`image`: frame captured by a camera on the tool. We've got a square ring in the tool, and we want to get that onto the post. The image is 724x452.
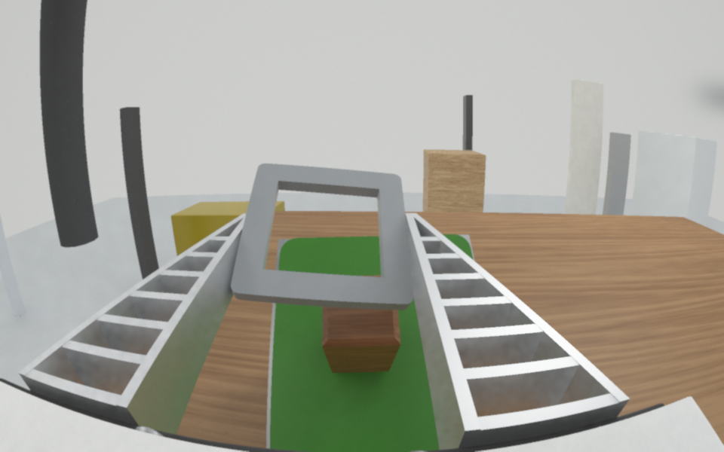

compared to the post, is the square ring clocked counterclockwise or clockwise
clockwise

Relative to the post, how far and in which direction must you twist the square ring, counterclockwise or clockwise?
Twist it 2° counterclockwise.

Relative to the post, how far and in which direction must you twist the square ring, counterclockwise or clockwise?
Twist it 2° counterclockwise.

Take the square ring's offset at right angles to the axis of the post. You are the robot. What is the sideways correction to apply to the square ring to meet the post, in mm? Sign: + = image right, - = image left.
+9 mm

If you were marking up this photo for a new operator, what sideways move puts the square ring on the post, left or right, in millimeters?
Right, 9 mm

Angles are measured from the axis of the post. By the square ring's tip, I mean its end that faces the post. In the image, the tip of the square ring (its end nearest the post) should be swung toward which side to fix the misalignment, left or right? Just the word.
right

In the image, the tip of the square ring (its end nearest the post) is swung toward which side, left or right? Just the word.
left

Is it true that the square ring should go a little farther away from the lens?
No

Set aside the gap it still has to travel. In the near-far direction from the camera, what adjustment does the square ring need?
Move it nearer the camera.

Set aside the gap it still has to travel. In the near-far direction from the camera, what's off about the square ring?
It's too far from the camera.

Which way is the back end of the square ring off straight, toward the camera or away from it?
Away from the camera, by 4°.

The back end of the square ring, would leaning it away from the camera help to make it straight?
No

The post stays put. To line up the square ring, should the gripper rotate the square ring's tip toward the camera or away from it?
Rotate the tip 4° away from the camera.
